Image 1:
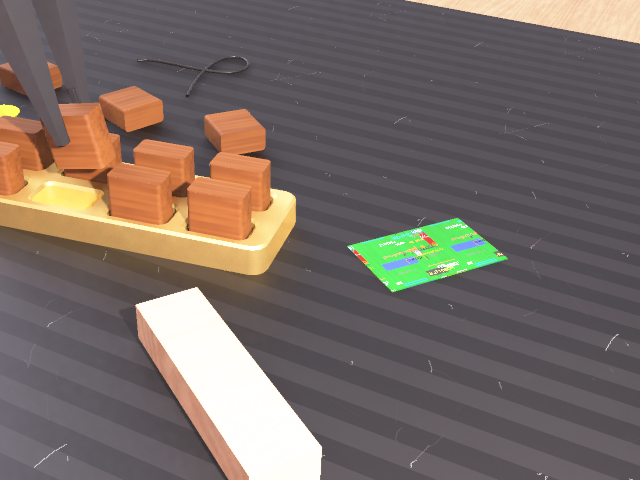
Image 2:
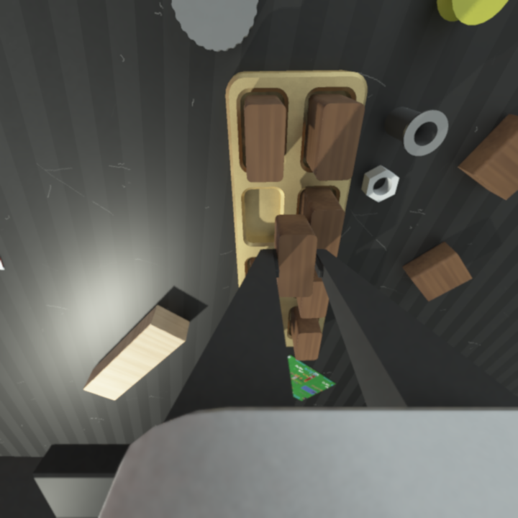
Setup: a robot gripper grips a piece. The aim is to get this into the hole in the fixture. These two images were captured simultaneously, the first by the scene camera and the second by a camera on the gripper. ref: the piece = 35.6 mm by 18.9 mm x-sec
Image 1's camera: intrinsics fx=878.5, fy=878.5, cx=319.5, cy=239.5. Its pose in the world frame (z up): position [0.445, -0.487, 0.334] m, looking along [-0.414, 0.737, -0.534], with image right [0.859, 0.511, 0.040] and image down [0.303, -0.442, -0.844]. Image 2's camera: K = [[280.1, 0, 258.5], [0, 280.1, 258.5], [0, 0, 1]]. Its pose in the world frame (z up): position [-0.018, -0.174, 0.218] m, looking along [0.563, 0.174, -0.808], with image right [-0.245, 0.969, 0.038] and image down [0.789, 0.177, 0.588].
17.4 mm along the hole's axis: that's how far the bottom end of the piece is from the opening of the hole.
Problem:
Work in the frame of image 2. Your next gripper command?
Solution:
Swing the piece's tail end 12° farther from the camera, pivoting on its leading end. Shift the piece 14.4 mm left and 10.2 mm closer to the camera. Then guide it straight in.
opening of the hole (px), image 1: [66, 195]
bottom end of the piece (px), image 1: [86, 162]
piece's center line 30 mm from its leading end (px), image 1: [72, 119]
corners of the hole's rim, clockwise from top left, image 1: [28, 198], [47, 181], [103, 192], [85, 209]
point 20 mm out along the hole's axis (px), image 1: [62, 167]
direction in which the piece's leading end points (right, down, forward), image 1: [0.16, 0.84, 0.51]
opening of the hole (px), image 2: [262, 218]
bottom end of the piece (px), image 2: [289, 241]
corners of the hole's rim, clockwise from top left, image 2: [243, 190], [281, 189], [279, 243], [246, 244]
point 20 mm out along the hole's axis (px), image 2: [264, 234]
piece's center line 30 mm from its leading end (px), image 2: [294, 262]
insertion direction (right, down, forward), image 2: [-0.04, -0.59, 0.81]
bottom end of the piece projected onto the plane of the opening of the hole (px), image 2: [286, 228]
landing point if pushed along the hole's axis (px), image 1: [89, 185]
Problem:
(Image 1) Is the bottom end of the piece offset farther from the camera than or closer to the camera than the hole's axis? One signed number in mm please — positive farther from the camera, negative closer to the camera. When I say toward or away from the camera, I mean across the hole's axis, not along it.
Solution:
9.4
